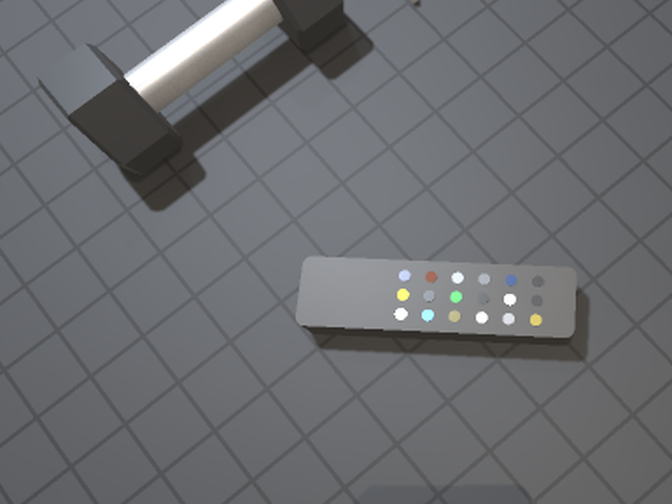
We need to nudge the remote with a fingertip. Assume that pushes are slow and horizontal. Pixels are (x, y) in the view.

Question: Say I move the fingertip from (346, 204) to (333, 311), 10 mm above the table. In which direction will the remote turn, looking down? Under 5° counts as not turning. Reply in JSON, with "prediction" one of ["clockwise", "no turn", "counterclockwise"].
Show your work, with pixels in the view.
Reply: In the view, it goes mostly down.
The center of mass is at (438, 301).
The push's line passes left of the center of mass.
Pushing down, left of the center of mass, turns it counterclockwise.
Answer: {"prediction": "counterclockwise"}
